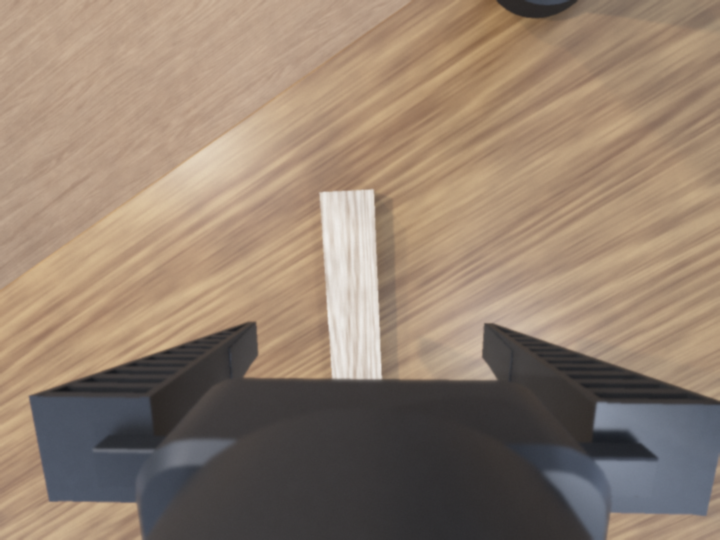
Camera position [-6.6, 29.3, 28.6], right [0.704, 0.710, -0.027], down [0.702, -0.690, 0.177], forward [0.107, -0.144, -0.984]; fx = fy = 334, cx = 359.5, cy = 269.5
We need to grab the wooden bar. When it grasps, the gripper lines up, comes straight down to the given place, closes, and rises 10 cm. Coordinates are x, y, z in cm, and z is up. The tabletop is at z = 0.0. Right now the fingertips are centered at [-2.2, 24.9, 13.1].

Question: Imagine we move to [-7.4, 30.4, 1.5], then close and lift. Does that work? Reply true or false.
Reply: true

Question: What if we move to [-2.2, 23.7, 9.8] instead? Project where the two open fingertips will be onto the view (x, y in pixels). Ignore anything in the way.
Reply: [262, 331] and [447, 332]

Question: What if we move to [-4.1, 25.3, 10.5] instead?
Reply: [252, 293] and [448, 293]

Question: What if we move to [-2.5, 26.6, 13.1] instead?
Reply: [275, 311] and [504, 312]

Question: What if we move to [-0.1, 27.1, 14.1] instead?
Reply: [314, 345] and [555, 347]
